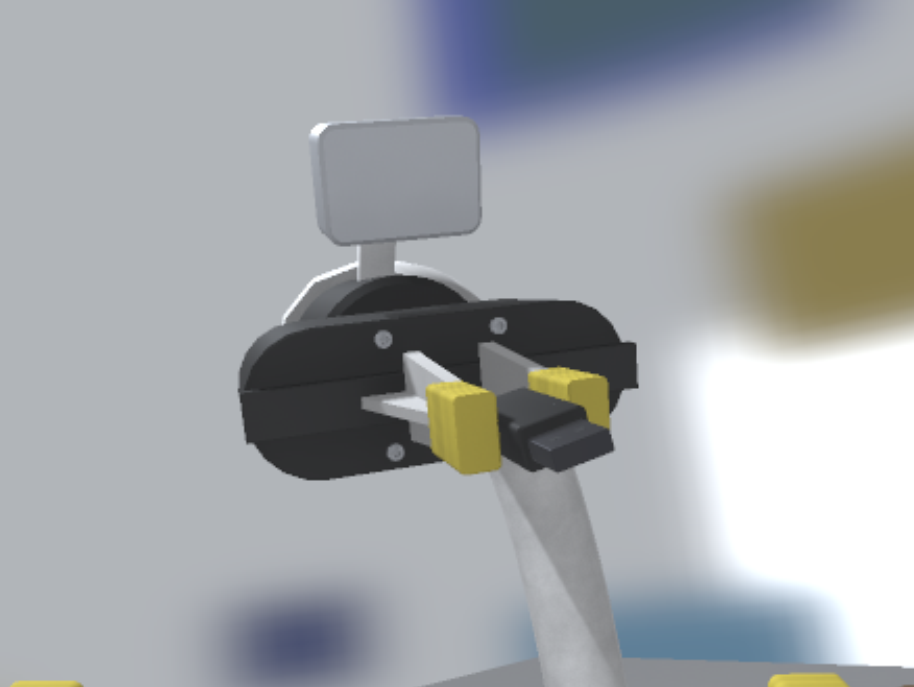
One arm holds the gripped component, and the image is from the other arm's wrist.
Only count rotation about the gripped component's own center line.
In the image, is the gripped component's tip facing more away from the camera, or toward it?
Toward

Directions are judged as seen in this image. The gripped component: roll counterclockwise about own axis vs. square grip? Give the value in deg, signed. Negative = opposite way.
+12

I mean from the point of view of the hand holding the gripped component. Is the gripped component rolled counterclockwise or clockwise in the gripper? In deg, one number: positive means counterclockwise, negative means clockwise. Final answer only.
-12
